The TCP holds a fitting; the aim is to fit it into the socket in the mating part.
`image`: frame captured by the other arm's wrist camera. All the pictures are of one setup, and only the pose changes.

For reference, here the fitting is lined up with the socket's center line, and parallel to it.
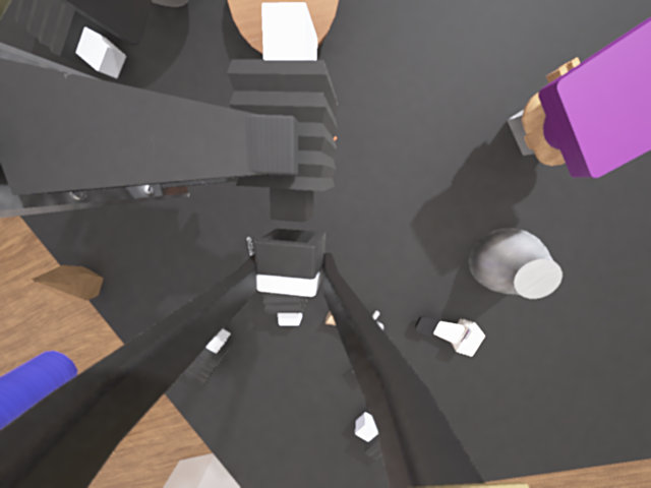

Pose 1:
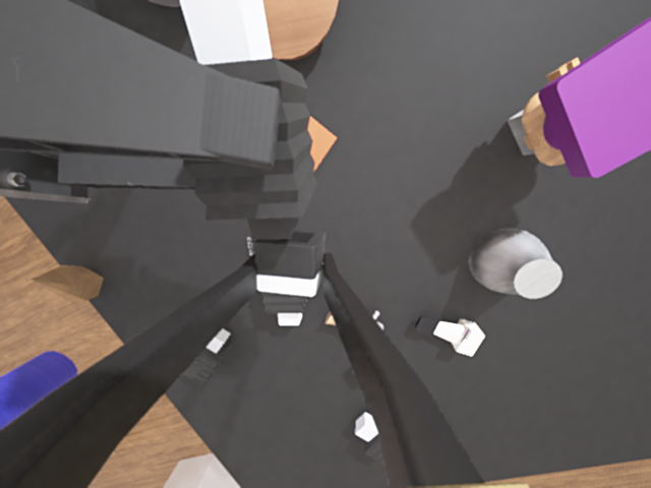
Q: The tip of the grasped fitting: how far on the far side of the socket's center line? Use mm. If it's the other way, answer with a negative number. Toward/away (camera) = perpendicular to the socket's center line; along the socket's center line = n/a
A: -8.1
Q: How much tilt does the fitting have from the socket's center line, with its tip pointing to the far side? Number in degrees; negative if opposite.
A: 13.1
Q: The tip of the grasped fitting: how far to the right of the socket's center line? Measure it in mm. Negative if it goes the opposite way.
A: -7.1

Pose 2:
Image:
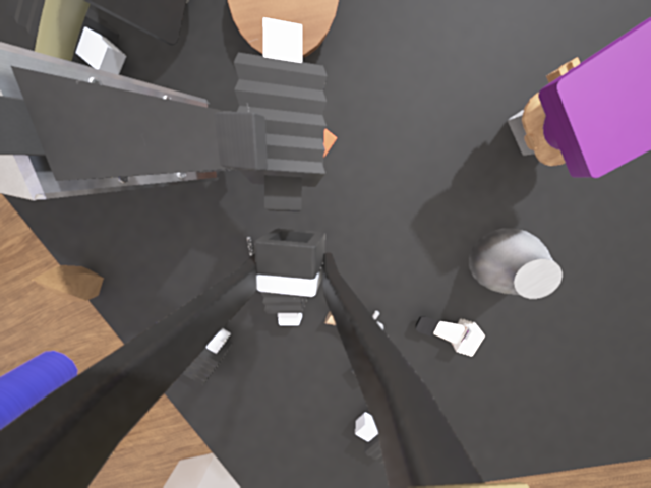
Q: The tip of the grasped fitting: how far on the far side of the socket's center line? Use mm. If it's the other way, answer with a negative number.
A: 2.5
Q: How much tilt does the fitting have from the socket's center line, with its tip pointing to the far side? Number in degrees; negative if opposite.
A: -11.4
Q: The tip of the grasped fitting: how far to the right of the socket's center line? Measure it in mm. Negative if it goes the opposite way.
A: -4.2

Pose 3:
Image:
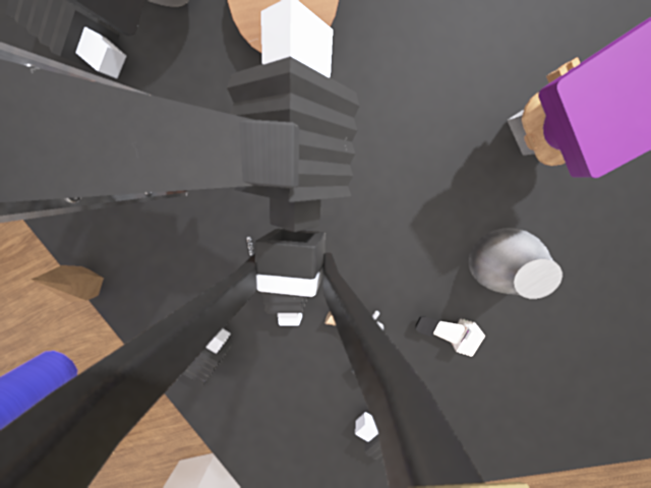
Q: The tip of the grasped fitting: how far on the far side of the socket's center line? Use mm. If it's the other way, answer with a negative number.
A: -4.1
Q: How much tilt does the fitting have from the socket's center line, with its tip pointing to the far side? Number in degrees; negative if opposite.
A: 2.1
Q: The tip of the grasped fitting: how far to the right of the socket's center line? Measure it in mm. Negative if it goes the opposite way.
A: 0.9

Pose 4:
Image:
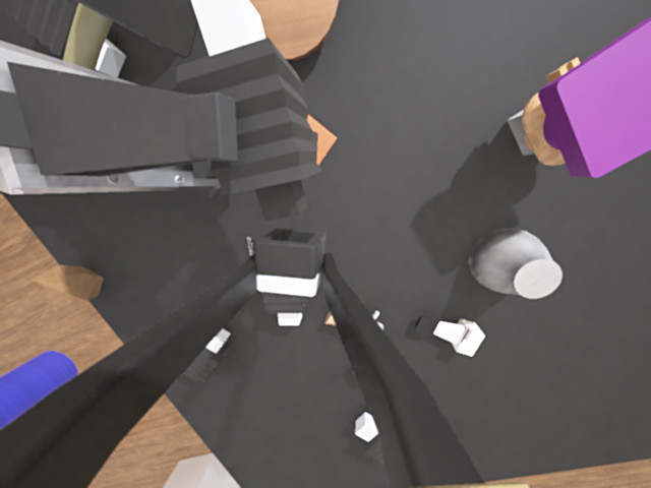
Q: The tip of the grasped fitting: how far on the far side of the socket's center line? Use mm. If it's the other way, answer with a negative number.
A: -1.1
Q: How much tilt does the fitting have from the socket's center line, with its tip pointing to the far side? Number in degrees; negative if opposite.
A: 1.3
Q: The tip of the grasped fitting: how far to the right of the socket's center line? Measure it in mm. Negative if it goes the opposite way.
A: -2.6

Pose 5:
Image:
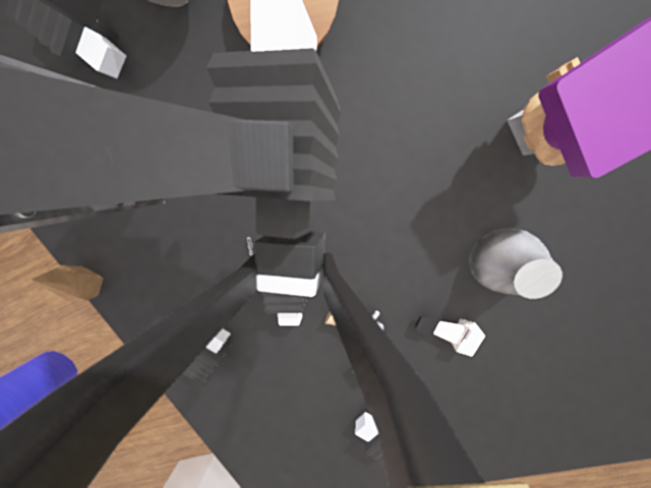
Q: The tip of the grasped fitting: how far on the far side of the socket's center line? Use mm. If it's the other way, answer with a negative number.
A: -15.5
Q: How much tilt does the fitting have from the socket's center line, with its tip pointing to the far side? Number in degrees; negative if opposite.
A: -4.5
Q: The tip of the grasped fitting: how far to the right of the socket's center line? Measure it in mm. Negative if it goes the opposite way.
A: -3.9

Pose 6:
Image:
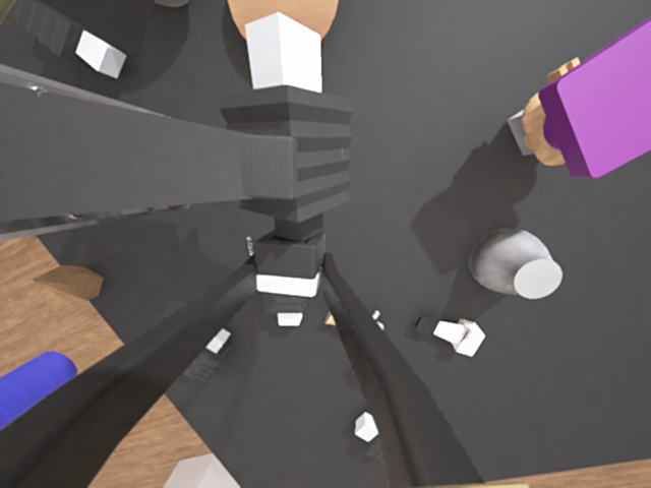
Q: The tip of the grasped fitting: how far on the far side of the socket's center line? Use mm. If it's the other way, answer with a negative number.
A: -1.0
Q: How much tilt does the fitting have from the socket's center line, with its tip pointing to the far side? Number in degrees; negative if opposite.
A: 8.1
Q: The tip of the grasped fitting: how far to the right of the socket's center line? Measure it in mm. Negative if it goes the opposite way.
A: 3.2

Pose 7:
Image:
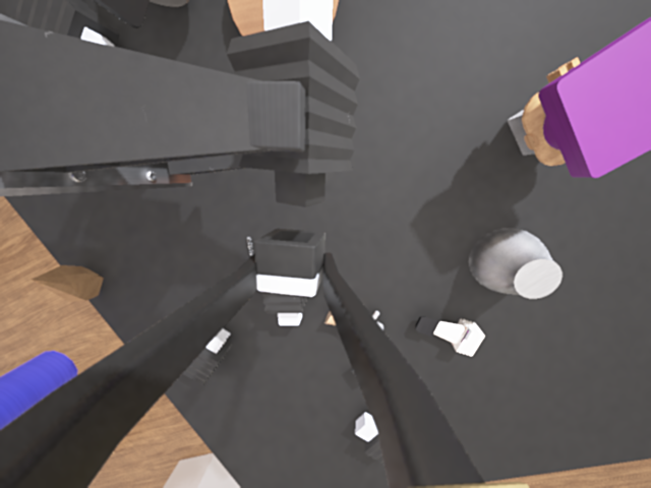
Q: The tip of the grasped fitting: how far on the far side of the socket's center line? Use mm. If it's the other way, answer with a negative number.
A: -1.0
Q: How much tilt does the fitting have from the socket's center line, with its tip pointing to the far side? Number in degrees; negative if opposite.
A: 4.1
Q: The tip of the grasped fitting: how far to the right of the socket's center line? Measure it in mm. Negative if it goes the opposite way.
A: 3.6
